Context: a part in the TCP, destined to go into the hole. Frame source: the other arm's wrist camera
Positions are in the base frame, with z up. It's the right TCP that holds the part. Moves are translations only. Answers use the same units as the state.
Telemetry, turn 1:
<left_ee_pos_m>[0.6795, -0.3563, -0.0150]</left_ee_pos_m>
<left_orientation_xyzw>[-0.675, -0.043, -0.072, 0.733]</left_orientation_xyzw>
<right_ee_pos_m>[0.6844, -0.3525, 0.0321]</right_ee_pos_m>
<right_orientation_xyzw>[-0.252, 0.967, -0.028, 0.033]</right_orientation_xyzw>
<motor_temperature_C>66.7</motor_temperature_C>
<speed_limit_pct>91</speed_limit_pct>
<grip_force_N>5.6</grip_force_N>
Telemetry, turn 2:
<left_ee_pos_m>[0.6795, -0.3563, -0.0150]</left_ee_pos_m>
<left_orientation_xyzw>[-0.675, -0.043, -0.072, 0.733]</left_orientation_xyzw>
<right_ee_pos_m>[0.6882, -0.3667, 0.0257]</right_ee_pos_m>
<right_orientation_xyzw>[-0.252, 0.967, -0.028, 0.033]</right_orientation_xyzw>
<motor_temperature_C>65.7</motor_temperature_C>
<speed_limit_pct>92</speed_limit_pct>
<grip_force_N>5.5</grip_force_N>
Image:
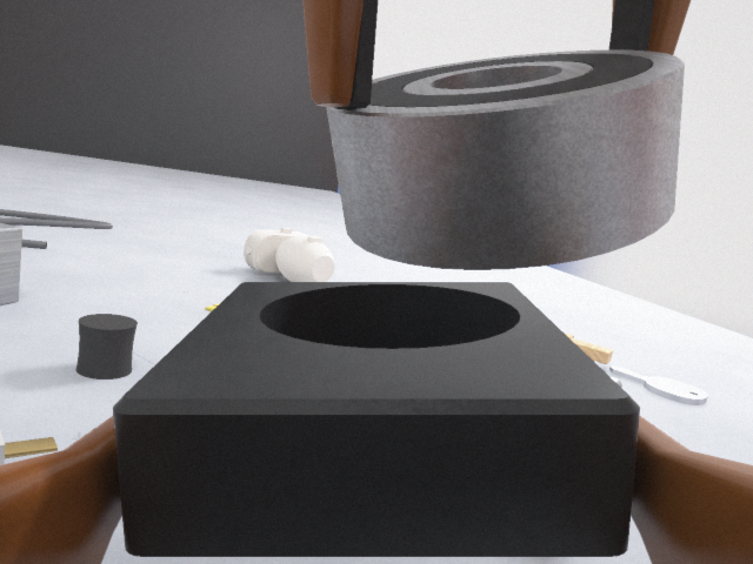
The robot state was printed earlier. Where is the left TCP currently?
[0.6795, -0.3563, -0.0150]
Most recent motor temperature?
65.7 C
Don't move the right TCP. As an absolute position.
[0.6882, -0.3667, 0.0257]
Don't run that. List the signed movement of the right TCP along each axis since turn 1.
[0.0038, -0.0142, -0.0064]
